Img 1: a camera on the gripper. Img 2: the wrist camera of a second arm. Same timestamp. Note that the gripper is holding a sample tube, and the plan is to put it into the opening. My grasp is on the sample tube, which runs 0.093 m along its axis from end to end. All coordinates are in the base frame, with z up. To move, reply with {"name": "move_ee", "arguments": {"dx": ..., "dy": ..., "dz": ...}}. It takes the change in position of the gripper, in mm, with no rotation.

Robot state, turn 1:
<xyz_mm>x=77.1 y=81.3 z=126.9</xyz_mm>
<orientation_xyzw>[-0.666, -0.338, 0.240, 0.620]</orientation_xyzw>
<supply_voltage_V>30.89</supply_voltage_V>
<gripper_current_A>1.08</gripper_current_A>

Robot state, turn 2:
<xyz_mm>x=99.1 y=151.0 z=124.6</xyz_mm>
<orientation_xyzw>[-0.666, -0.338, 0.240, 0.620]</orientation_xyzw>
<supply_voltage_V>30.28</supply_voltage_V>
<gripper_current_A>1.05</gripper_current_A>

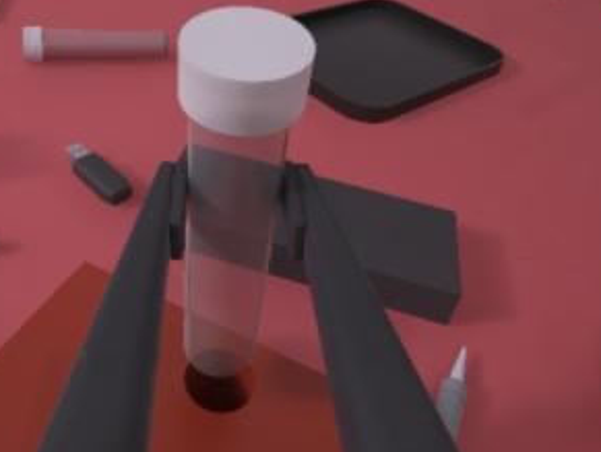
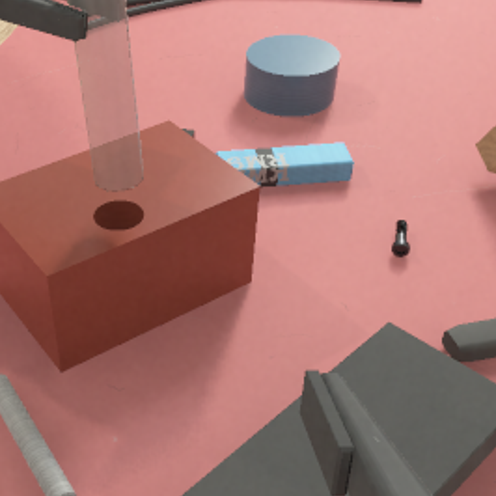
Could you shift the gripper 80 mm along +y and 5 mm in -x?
{"name": "move_ee", "arguments": {"dx": -5.0, "dy": 80.0, "dz": 0.0}}

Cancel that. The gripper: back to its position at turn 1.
{"name": "move_ee", "arguments": {"dx": -22.0, "dy": -69.7, "dz": 2.3}}

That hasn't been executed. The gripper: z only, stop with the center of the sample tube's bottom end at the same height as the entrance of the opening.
{"name": "move_ee", "arguments": {"dx": 0.0, "dy": 0.0, "dz": -14.7}}
